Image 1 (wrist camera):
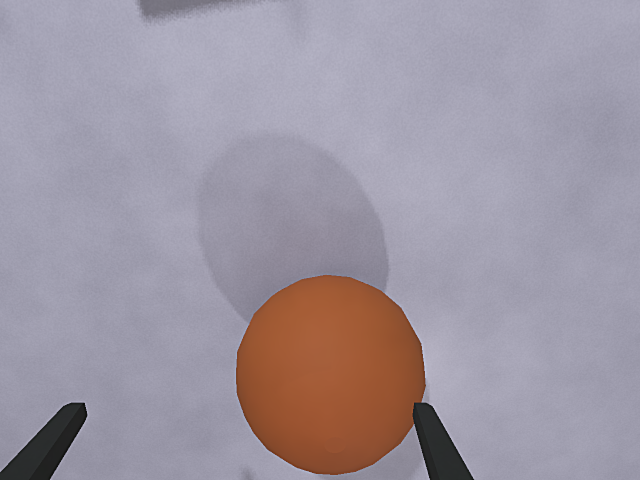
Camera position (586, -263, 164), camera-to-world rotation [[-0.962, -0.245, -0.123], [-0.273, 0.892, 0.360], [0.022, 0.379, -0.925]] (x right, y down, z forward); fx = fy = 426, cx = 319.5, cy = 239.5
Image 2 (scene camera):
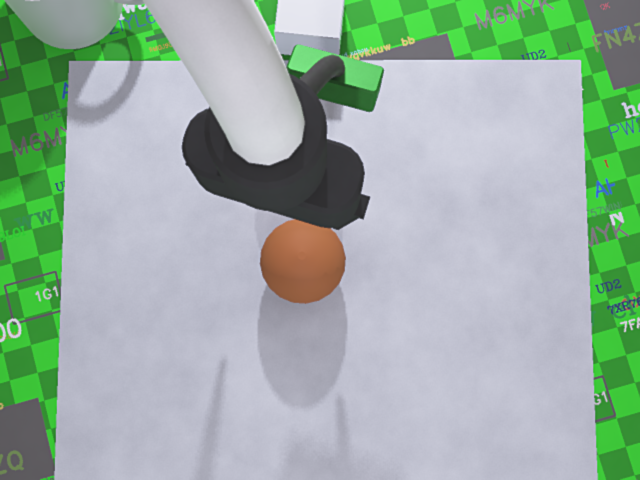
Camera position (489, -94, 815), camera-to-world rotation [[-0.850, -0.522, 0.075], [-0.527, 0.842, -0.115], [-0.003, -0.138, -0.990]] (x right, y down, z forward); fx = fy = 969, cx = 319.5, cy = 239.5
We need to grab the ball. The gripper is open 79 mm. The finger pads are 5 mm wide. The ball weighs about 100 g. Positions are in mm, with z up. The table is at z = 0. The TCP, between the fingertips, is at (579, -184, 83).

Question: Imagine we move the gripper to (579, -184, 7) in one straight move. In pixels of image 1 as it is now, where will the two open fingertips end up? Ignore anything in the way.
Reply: (177, 268) and (371, 270)

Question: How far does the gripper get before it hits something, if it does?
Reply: About 34 mm

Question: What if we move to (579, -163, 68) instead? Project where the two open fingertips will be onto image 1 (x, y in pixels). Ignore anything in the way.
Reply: (106, 423) and (376, 423)

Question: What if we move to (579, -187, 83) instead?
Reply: (86, 402) and (416, 402)
